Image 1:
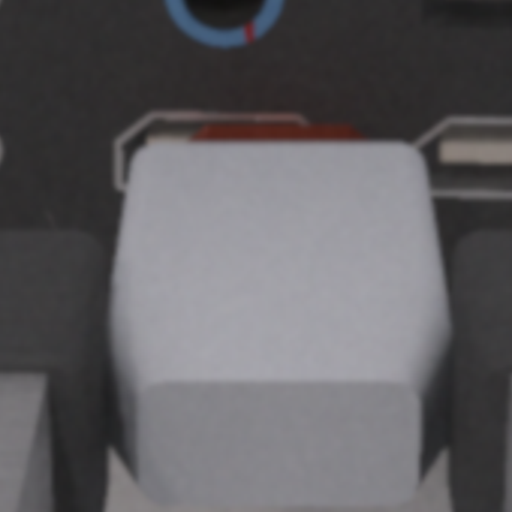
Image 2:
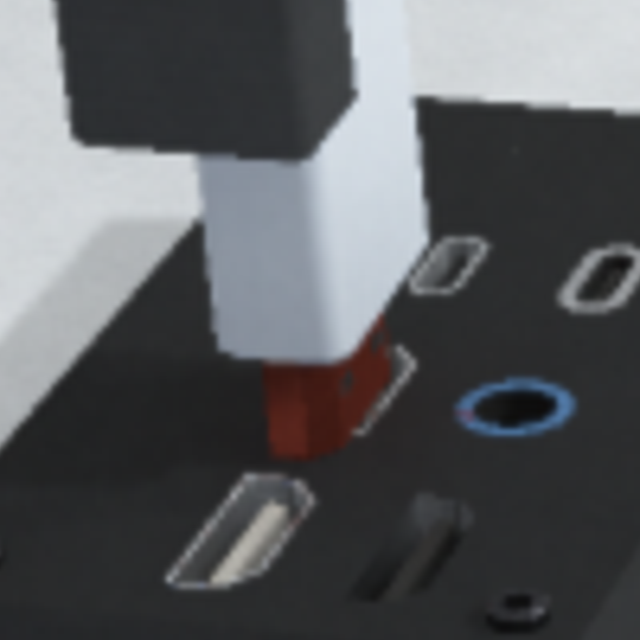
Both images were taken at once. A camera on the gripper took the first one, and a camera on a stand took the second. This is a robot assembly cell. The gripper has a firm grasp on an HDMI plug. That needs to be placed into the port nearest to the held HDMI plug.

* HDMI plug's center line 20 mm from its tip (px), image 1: [278, 283]
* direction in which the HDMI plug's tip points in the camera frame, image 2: [0.09, 0.90, 0.42]
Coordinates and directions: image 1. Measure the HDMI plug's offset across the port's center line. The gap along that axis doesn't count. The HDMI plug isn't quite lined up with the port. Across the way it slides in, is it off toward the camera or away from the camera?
toward
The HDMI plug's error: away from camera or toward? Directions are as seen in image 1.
Toward the camera.
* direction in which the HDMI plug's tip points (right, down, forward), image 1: [0.00, -0.31, 0.95]
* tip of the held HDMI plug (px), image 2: [337, 412]
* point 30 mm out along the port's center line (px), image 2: [317, 0]
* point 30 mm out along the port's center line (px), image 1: [190, 362]
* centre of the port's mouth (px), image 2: [352, 393]
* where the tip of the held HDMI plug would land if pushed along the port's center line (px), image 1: [278, 150]
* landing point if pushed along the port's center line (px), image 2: [338, 417]
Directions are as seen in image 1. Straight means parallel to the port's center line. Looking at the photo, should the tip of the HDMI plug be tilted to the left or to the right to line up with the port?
To the right.
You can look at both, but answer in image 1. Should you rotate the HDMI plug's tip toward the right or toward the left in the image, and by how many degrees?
Toward the right, 2.5°
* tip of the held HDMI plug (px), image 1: [278, 152]
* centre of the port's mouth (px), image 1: [225, 153]
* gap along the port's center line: 0.4 mm
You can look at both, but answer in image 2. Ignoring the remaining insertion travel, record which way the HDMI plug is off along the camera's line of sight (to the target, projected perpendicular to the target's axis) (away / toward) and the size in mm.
Toward, 3.6 mm
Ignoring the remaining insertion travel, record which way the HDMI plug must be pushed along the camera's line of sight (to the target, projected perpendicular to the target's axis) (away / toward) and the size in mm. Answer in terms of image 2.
Away, 3.6 mm
